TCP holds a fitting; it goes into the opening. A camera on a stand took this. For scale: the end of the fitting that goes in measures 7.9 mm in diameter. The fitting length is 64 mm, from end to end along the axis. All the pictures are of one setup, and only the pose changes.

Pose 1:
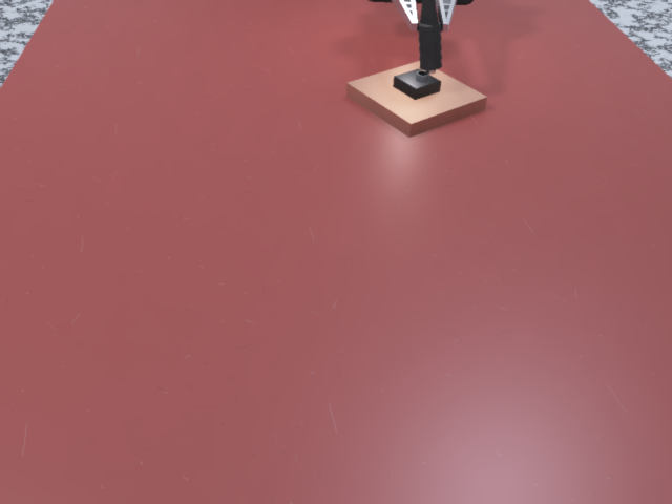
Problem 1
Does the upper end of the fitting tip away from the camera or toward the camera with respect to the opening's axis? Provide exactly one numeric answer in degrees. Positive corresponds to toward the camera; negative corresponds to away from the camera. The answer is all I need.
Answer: -4.9
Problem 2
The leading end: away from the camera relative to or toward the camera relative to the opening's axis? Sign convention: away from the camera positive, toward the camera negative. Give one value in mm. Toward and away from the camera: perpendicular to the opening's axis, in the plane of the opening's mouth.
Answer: 1.2
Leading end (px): [431, 72]
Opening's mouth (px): [422, 73]
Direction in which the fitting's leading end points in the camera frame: [0.11, 0.82, 0.56]
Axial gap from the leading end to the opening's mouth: 0.8 mm

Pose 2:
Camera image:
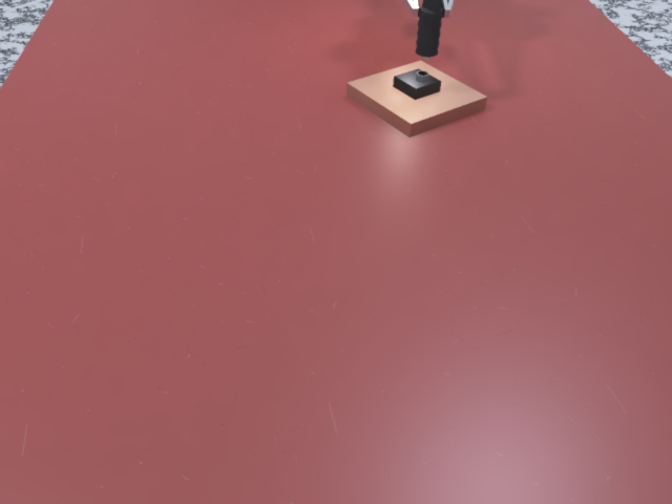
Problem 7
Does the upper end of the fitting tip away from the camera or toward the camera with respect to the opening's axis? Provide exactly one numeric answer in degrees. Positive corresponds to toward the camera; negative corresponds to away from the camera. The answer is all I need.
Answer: 2.1
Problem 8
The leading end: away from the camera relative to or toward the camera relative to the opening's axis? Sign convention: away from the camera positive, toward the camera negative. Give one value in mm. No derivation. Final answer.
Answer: -4.0
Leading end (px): [426, 57]
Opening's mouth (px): [422, 73]
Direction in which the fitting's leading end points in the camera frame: [-0.02, 0.74, 0.67]
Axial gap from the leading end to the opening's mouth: 16.4 mm

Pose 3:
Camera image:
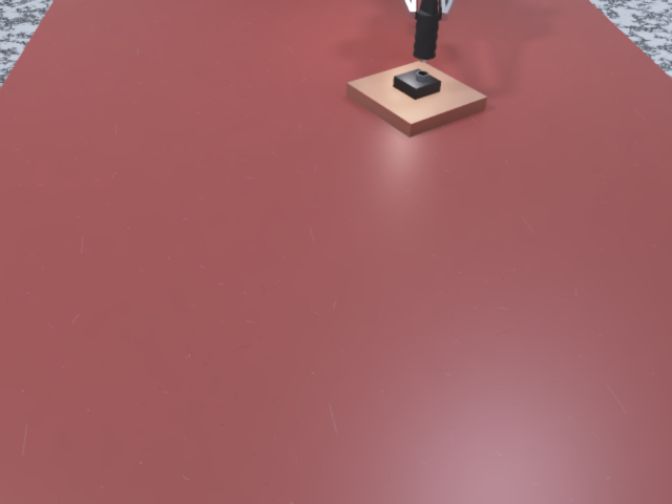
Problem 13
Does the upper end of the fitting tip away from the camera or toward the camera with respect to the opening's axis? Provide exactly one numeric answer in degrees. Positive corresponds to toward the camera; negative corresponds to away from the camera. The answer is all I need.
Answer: -0.4
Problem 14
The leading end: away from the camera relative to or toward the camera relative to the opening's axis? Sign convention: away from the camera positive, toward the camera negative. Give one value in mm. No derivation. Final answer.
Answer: -1.8
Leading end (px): [423, 60]
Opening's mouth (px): [422, 73]
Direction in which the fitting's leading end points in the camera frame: [-0.02, 0.77, 0.64]
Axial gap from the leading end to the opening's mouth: 12.4 mm

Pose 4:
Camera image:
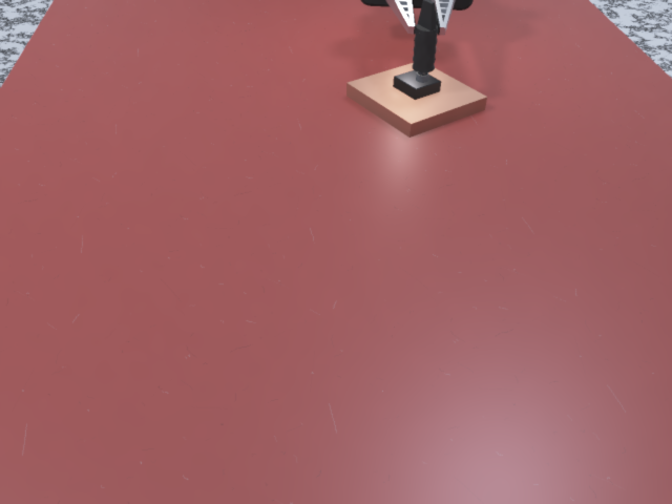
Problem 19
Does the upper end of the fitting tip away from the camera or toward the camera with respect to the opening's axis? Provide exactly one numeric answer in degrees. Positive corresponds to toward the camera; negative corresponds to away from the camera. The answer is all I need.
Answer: 2.8
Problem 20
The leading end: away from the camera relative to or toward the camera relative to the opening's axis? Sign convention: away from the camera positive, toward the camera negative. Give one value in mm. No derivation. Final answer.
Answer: 0.0
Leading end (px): [422, 72]
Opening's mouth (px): [422, 73]
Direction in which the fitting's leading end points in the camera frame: [0.00, 0.73, 0.68]
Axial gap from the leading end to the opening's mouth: 0.4 mm

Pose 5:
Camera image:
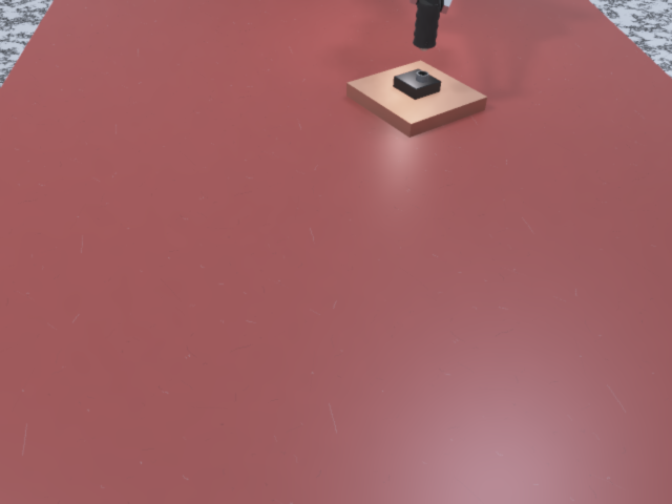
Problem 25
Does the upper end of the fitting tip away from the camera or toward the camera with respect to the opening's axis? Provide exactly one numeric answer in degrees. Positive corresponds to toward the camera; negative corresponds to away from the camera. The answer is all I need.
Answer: 4.9
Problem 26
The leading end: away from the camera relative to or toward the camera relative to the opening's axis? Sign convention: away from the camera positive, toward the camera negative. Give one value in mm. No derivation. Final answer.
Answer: -4.3
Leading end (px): [423, 48]
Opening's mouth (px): [422, 73]
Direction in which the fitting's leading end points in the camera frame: [-0.02, 0.70, 0.71]
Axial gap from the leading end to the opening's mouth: 24.2 mm

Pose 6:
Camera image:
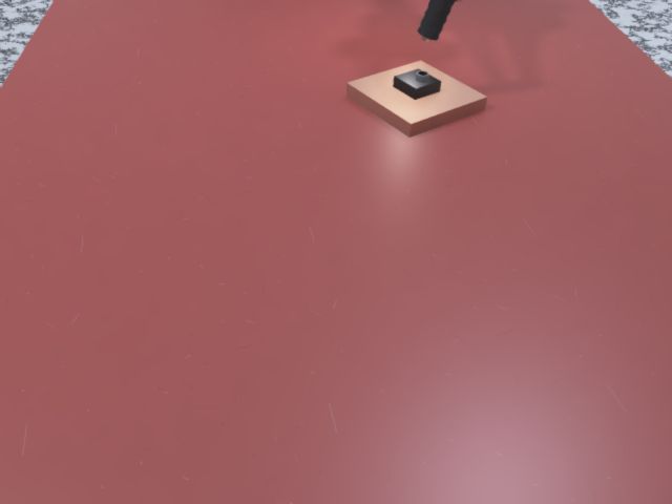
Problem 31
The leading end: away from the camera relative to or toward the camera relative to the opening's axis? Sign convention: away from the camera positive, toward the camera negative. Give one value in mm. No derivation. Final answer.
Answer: 8.5
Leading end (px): [425, 39]
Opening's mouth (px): [422, 73]
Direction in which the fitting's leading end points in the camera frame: [-0.32, 0.72, 0.62]
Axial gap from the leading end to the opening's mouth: 26.8 mm

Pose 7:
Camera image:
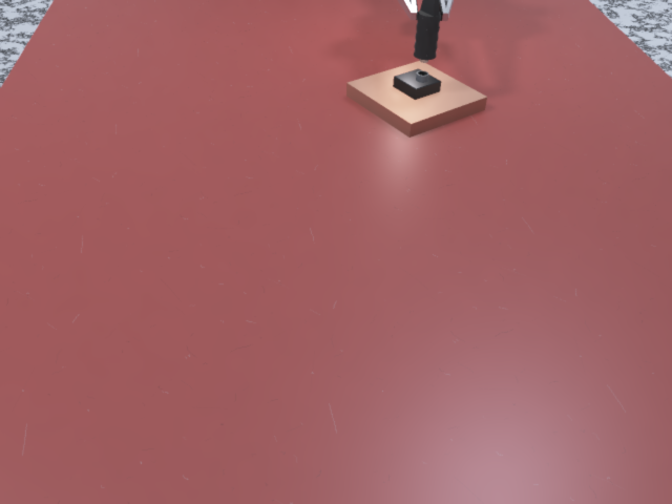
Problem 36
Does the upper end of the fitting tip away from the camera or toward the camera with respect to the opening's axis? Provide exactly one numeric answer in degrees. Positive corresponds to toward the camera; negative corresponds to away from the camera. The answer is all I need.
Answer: 0.0
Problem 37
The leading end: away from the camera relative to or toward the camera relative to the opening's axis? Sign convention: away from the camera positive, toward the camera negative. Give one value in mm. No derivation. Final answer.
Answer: 0.0
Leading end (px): [424, 61]
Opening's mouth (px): [422, 73]
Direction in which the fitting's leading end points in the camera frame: [-0.03, 0.76, 0.65]
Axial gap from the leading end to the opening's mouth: 11.4 mm
